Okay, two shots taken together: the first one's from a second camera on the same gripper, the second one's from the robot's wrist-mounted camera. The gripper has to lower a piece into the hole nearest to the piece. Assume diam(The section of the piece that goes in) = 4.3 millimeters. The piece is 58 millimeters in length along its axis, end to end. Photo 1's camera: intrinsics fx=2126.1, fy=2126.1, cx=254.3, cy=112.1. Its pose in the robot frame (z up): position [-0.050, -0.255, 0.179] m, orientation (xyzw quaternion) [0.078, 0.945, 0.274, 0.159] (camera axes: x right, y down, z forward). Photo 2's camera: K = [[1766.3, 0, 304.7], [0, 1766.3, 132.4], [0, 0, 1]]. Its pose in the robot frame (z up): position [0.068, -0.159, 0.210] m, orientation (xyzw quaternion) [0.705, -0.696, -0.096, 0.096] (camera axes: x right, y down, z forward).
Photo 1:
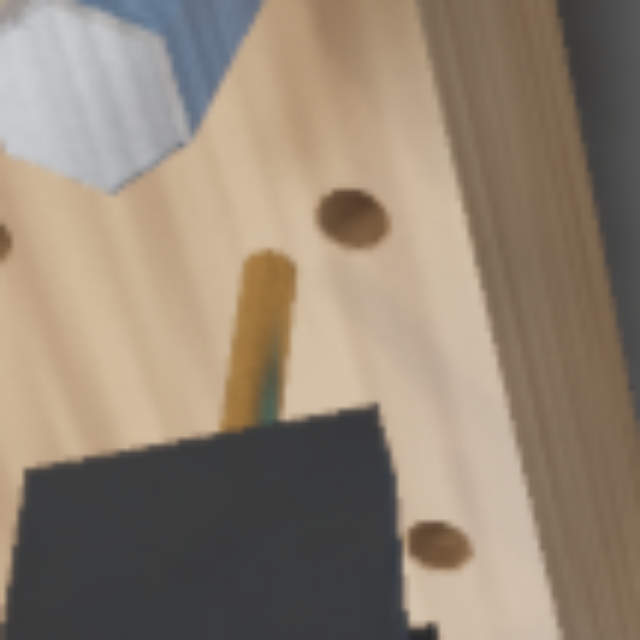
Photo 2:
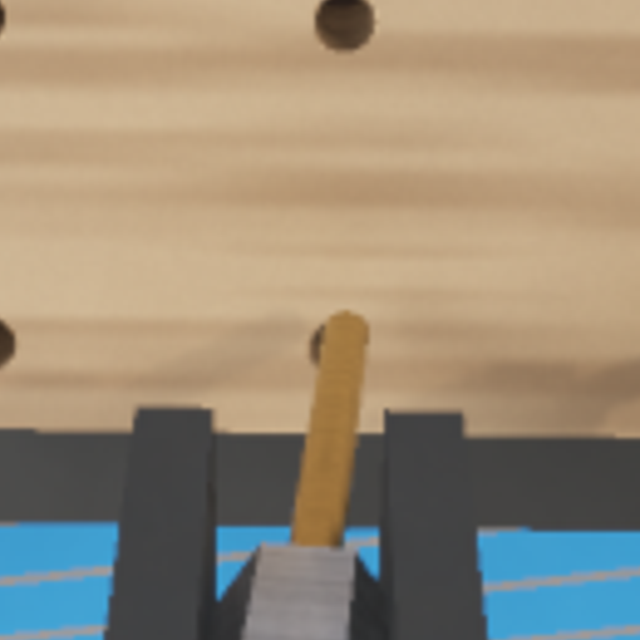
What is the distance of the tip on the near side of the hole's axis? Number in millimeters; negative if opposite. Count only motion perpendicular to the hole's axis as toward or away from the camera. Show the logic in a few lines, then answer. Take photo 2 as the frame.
Photo 2: tip at [346, 330], hole at [338, 349]
Photo 1: tip at [269, 271], hole at [352, 220]
Let g be the gap along the axis, d the offset away from photo 2's camera, and s the offset to the right in photo 2
s ≈ 0.9 mm
In photo 2 it looks -1.7 mm out along the axis: 0.38 g + 0.92 d - 0.01 s = -1.7
In photo 1 it looks 5.9 mm out along the axis: 0.62 g - 0.42 d - 0.66 s = 5.9
Solving: g = 7.2 mm, d = -4.8 mm
Answer: 4.8
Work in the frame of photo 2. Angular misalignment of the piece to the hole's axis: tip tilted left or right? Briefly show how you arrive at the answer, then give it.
Tip at [346, 330]
30 mm back along its center line: [319, 525]
If it were straight, that would be at [354, 475]
The difference has a component of 38.1 px left
At about 12.73 px/mm, that's 38.1 / 12.73 = 3.0 mm
Its tail end leans asin(3.0 / 30) = 6° that way, so its tip points right
Answer: Right
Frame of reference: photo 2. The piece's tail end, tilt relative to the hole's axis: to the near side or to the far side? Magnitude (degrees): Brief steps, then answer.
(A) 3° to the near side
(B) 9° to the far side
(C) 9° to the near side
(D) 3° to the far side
If it were straight, the piece would be seen about 22° from end-on
It's seen about 31° from end-on
Its tail end leans 31 - 22 = 9° to the far side, so its tip points to the near side
Answer: B
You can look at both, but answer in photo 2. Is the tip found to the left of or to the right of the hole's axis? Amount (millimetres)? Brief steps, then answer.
Tip at [346, 330], hole at [338, 349]
Gap along the axis ≈ 7.1 mm
Pushed straight in, it lands at [345, 303]
Its miss has a component of 8.8 px right
Scale that way ≈ 10.14 px/mm
Offset = 8.8 / 10.14 = 0.9 mm
Answer: Right, 0.9 mm
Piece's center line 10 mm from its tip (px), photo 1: [258, 361]
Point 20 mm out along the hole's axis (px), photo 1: [290, 384]
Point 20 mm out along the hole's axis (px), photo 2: [342, 437]
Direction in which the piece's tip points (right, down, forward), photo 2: [0.09, -0.41, 0.91]
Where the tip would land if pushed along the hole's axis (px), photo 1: [292, 217]
